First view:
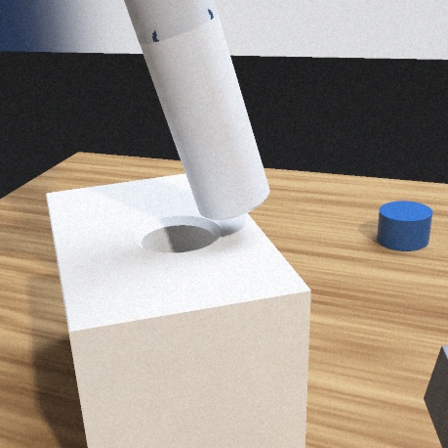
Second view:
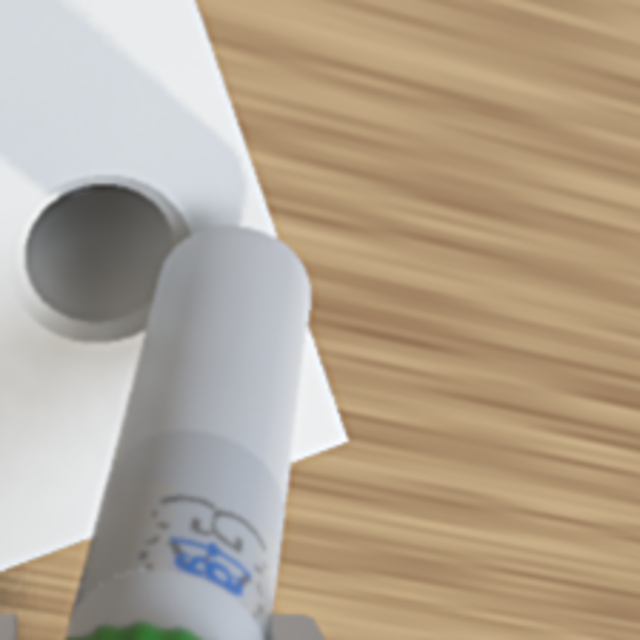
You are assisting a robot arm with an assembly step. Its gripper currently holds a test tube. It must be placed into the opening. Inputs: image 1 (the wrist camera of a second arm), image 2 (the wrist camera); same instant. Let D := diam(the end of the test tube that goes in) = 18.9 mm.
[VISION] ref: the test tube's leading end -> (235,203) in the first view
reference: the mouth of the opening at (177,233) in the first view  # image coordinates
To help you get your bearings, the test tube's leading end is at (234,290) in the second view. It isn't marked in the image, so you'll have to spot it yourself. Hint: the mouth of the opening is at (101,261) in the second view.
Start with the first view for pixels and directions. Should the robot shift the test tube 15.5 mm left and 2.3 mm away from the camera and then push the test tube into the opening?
Not yet. Swing the test tube's back end 15° right, pivoting on its tip. Then make that move, and push it straight in.
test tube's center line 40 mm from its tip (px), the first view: (185,50)
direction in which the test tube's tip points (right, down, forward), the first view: [0.33, 0.82, 0.46]
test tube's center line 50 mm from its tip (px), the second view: (187,533)
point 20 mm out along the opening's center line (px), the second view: (120,338)
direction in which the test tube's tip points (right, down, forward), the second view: [0.14, -0.60, 0.79]
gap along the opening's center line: 8.6 mm
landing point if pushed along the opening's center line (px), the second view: (223,258)
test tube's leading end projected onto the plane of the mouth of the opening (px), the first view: (235,234)
